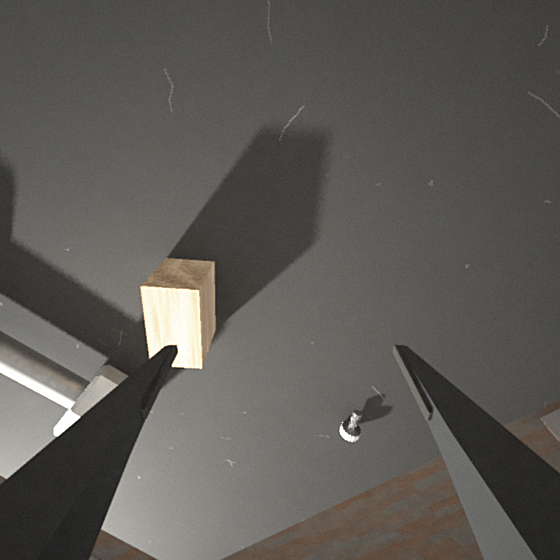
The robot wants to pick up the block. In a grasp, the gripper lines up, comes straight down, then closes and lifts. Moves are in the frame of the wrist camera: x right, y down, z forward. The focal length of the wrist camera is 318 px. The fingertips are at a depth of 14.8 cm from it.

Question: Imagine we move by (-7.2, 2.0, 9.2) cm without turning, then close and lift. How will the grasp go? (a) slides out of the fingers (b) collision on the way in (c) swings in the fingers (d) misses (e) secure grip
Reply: e

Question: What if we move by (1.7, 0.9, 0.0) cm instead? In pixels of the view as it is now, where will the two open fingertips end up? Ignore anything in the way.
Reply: (214, 367) and (429, 367)

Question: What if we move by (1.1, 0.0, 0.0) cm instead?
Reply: (200, 347) and (415, 348)
